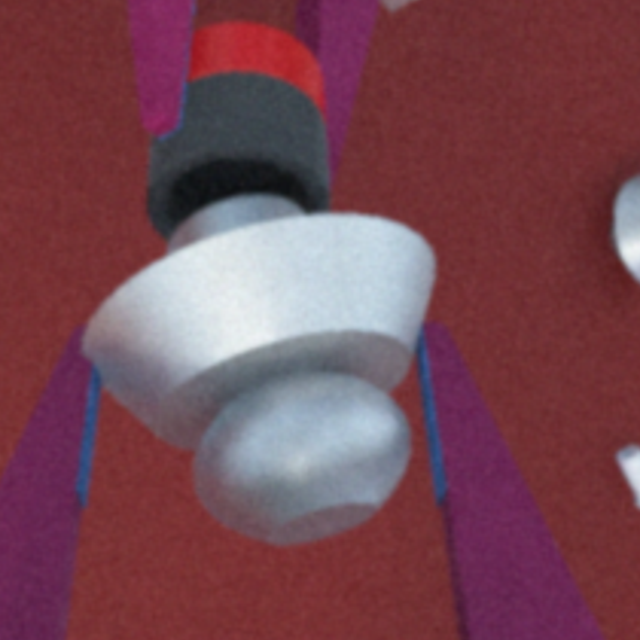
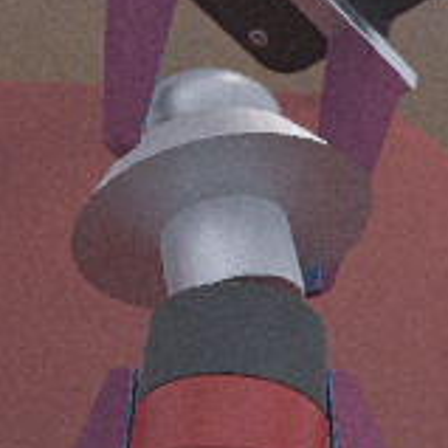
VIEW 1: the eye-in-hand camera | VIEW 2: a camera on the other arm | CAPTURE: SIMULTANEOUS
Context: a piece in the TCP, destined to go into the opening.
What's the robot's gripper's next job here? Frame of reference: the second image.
Swing the piece's back end 13.9° right and 6.4° farther from the camera, pivoting on its leading end. Then guide it straight in.
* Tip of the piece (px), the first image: (236, 237)
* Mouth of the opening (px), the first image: (238, 211)
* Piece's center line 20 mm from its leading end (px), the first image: (268, 345)
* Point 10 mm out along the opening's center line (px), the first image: (238, 260)
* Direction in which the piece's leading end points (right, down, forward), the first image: [-0.25, -0.85, 0.47]
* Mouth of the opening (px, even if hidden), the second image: (236, 335)
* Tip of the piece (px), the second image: (239, 309)
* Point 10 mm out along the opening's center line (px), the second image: (240, 288)
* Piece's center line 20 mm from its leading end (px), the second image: (220, 216)
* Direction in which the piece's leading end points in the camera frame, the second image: [0.17, 0.85, -0.49]
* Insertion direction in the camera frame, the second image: [-0.07, 0.80, -0.59]
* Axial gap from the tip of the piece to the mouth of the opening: 6 mm
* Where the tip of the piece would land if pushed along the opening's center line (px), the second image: (237, 335)
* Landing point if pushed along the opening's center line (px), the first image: (237, 211)
